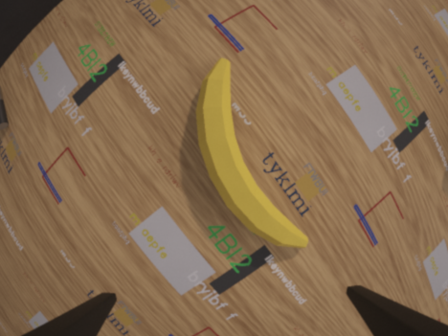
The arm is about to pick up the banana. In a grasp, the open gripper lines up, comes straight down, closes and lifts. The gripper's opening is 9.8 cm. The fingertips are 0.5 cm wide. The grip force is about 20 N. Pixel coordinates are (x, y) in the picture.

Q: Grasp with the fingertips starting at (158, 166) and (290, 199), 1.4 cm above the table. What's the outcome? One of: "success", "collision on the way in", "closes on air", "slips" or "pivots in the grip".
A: slips
